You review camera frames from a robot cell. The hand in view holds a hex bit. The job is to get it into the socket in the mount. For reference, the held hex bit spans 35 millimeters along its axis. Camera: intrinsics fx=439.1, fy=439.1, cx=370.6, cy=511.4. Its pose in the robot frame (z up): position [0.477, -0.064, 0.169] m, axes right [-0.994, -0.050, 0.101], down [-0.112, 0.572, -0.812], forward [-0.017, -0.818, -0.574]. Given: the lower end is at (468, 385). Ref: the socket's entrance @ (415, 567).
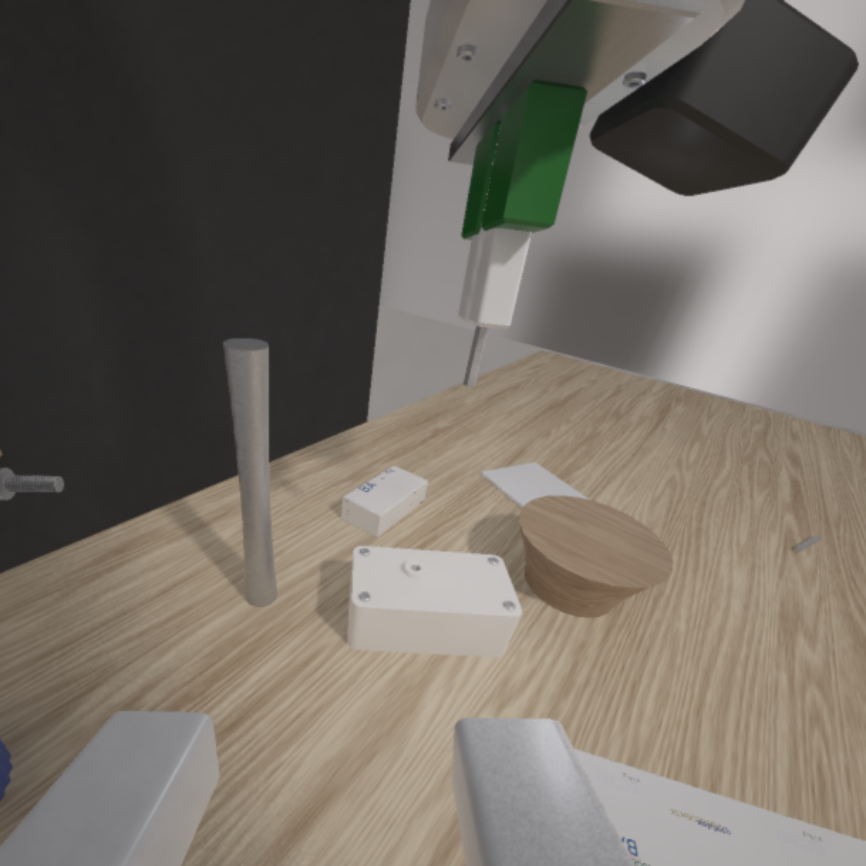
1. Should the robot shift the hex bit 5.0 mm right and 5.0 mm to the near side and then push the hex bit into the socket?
No. That move goes the wrong way. Tilt the hex bit's top 2° to the near side, pivoting on its lower end. Shift the hex bit 5.0 mm left and 5.0 mm to the near side. Then slide it straight in.
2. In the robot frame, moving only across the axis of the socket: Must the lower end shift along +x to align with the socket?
Yes
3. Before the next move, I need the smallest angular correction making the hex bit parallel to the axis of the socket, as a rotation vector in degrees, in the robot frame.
[-2, 0, 0]
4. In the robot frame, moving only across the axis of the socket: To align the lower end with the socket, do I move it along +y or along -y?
+y
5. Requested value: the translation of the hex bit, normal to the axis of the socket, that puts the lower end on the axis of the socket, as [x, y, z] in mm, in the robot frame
[5.8, 3.9, 0.0]
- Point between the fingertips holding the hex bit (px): (481, 324)
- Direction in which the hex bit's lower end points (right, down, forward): [-0.11, 0.83, 0.55]
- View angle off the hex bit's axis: 75°
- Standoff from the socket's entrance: 86.3 mm
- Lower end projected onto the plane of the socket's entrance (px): (427, 562)
